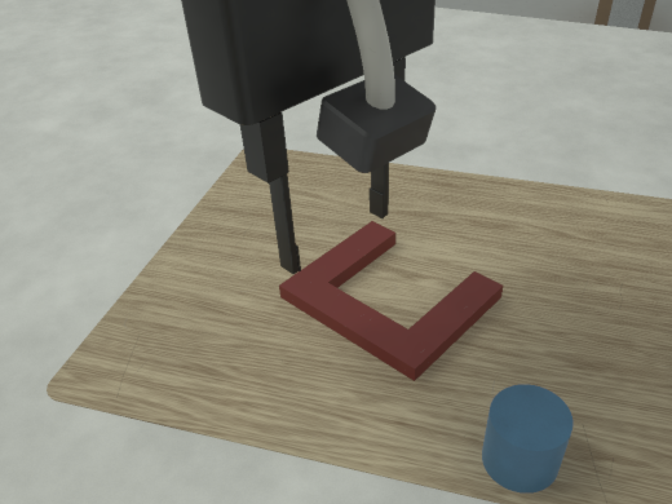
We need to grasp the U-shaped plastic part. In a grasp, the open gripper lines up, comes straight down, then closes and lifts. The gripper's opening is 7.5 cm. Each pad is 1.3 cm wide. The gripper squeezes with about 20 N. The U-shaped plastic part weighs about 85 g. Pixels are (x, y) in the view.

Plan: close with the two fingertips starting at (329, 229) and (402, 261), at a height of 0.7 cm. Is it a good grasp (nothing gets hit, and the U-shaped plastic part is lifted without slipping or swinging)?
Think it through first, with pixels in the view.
Way in: clear.
The fingers overlap it by 0.6 cm from their tips.
Width at the pads: 2.6 cm
Once gripped, the pads press on it about 5° from head-on.
Weight: about 85 g
Center of mass: (381, 298), 6.5 cm horizontally from the middle of where it's gripped
The pads can hold that.
Answer: Yes
